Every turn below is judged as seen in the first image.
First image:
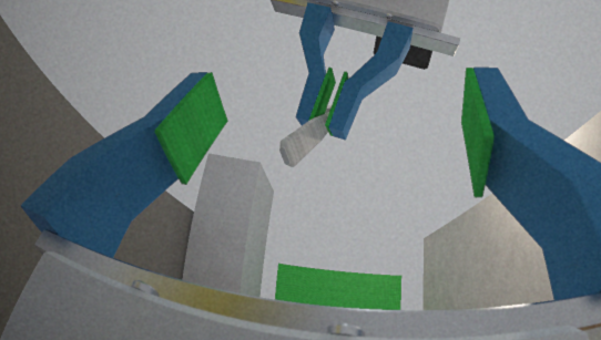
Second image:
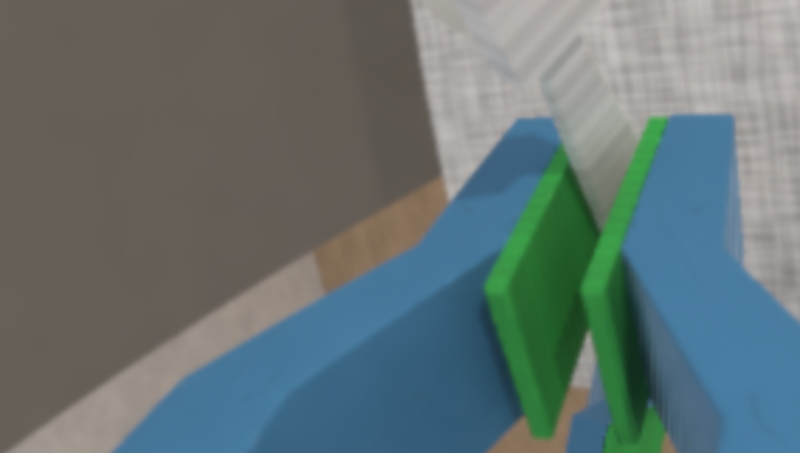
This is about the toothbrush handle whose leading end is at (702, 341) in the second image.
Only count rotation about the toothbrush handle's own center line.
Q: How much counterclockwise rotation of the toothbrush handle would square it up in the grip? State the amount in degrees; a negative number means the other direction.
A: -31.9
